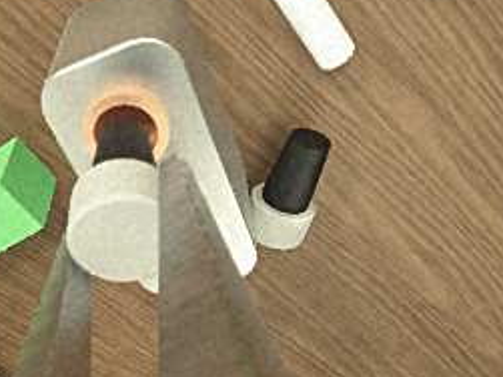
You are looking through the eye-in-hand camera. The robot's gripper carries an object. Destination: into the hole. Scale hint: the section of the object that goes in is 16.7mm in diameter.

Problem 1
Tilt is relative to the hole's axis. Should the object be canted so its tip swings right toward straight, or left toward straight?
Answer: Right

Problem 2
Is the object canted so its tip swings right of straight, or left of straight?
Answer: Left
